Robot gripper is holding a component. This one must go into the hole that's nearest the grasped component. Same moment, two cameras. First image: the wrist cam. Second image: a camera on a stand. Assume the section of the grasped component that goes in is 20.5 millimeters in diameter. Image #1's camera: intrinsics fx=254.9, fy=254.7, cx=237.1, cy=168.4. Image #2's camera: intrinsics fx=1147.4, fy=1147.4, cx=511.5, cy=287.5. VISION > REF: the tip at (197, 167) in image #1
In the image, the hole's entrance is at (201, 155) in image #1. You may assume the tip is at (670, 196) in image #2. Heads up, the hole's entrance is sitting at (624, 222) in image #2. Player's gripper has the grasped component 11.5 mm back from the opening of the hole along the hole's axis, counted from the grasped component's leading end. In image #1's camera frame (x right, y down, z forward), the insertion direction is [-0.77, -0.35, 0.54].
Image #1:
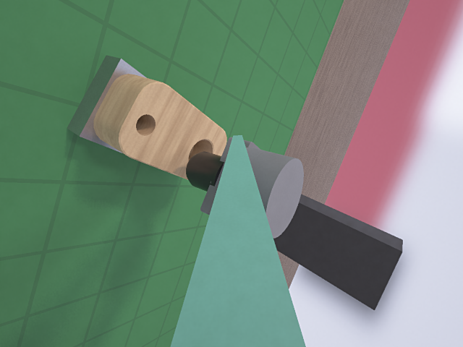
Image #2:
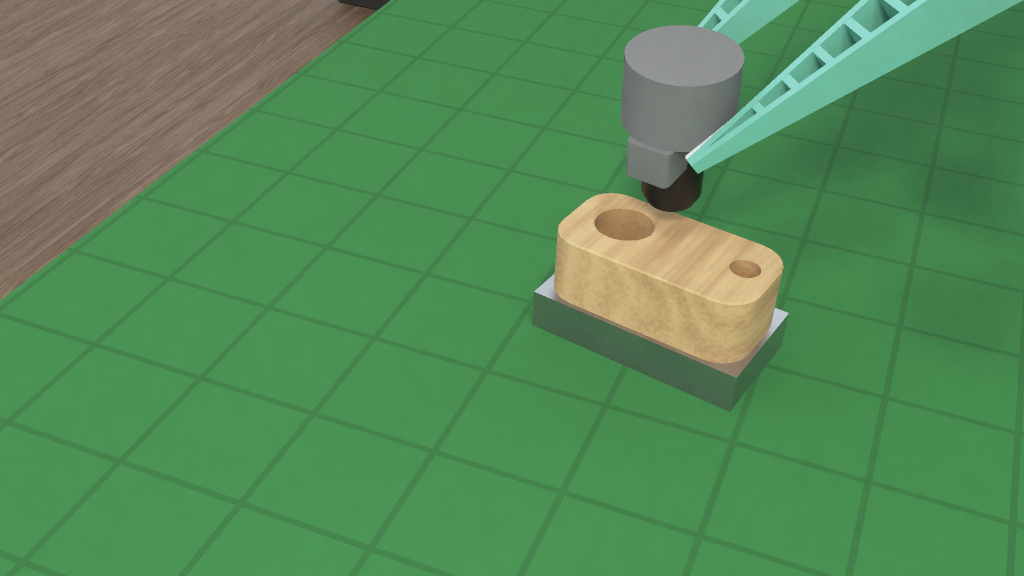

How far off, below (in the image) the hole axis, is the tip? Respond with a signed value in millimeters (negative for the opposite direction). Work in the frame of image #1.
+7.7
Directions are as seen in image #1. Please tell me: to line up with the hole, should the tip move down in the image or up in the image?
Up
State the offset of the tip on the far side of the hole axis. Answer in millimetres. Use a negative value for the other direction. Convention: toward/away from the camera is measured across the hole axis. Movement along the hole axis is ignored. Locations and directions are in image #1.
-12.5
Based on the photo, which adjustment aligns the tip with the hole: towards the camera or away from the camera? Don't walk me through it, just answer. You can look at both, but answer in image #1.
Away
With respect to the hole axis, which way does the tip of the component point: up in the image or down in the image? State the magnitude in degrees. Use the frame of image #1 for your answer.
Down, 6 degrees
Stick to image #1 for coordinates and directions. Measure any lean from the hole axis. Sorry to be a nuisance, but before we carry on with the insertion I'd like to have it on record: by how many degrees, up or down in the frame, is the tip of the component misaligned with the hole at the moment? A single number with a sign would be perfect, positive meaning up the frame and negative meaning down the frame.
-6°
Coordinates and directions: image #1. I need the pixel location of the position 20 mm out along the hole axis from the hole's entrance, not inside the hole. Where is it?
(225, 167)
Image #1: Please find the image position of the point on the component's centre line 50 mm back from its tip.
(275, 195)
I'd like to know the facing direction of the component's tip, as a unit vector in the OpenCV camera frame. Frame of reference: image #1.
[-0.81, -0.25, 0.53]
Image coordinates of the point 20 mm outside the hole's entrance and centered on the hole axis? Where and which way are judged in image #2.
(630, 173)
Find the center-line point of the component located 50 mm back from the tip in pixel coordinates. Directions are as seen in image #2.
(682, 69)
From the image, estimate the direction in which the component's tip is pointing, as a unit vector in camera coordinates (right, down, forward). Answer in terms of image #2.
[0.02, 0.75, 0.67]
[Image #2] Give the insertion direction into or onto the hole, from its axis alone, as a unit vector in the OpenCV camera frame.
[-0.04, 0.81, 0.59]
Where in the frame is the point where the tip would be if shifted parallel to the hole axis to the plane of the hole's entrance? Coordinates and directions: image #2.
(666, 224)
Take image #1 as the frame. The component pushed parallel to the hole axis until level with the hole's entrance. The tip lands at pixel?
(183, 161)
